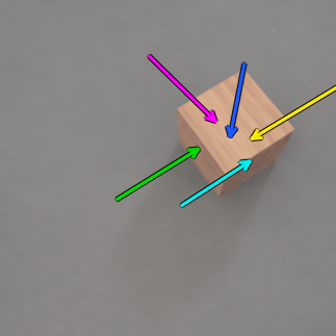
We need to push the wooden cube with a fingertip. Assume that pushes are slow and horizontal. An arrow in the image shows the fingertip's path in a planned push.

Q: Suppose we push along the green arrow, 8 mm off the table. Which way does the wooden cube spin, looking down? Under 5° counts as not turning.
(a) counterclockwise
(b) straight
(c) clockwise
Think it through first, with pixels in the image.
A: The push goes from (117, 199) to (198, 149).
In the image, it goes mostly right.
The center of mass is at (231, 136). Projected to the push's height, it's at (229, 144).
The push's line passes above the center of mass.
Pushing right, above the center of mass, turns it clockwise.
Answer: c
